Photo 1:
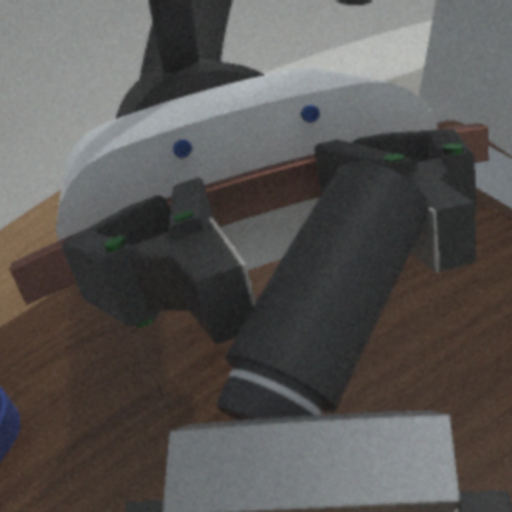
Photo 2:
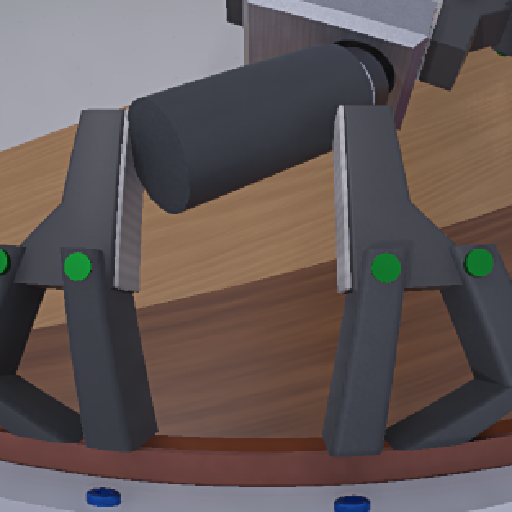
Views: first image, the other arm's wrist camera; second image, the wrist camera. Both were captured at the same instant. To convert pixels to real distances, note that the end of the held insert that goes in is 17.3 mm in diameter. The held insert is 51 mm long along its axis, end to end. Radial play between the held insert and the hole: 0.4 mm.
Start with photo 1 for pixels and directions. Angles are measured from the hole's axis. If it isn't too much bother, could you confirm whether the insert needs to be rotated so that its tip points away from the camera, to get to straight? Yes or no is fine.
No

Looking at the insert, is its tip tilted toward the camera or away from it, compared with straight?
away

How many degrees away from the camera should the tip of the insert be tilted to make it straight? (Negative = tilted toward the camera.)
-22°

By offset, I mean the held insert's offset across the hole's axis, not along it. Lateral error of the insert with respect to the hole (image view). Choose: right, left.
Left

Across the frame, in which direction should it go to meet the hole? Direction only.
right

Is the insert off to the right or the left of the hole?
It's off to the left.

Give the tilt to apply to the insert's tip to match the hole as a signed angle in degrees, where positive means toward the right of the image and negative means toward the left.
+24°

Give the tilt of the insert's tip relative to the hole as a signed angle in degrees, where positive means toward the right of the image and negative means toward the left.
-24°

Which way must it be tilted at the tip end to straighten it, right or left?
right
